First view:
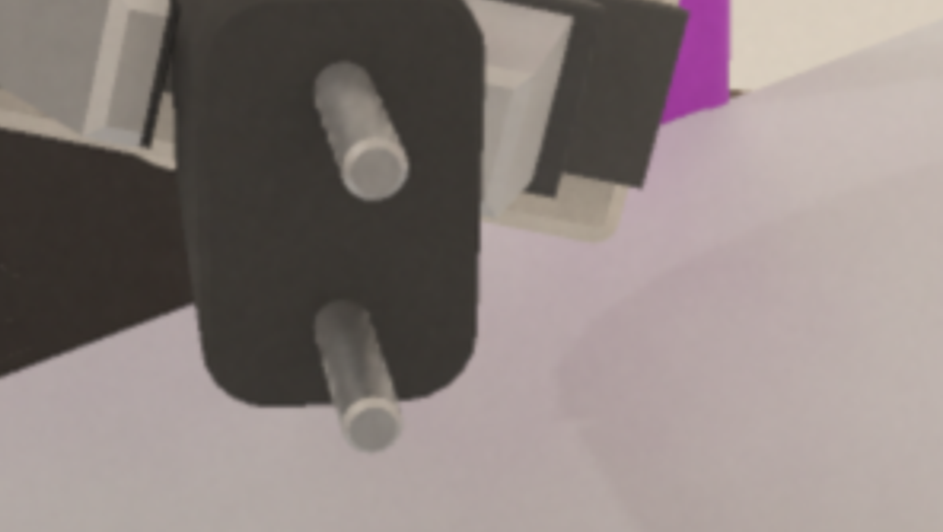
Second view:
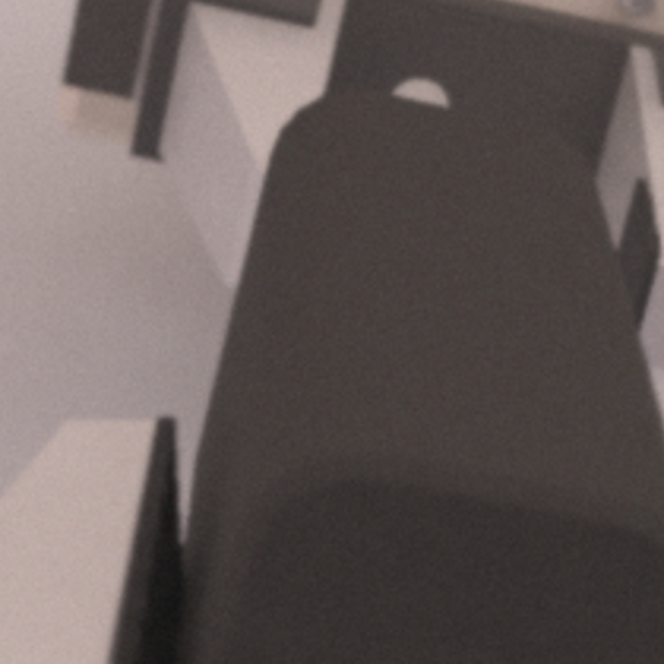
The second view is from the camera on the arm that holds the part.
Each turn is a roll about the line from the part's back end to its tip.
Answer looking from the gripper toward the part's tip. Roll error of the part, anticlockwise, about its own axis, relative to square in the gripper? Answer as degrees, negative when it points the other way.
-14
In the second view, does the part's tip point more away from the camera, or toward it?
Away
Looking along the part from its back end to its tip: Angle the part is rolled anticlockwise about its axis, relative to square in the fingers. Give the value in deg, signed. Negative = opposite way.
-14
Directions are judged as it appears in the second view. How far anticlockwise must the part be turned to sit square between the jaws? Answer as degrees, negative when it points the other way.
14
